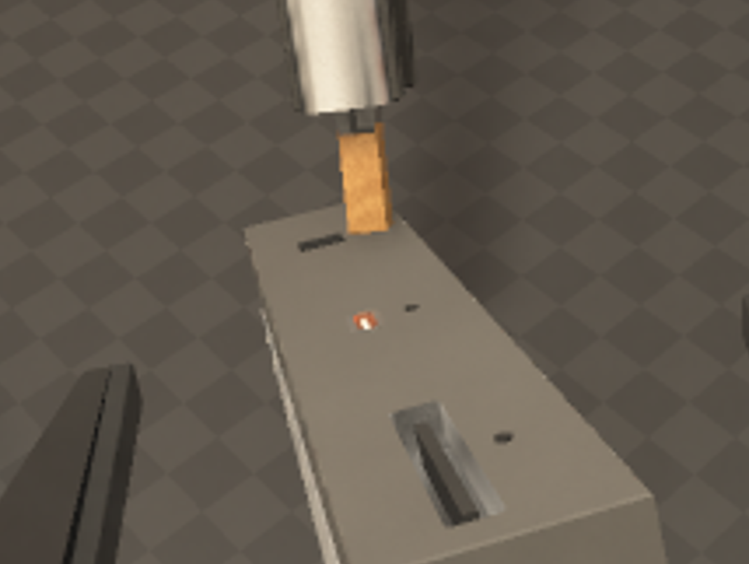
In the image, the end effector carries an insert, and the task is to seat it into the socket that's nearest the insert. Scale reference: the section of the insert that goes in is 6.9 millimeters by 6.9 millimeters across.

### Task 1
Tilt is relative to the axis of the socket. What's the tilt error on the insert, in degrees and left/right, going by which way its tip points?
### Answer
6.6° left

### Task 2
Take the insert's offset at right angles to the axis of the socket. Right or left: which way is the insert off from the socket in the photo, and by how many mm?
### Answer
Right, 9.4 mm

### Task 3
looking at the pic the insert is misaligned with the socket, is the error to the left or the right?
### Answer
to the right

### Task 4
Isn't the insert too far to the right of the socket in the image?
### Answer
Yes
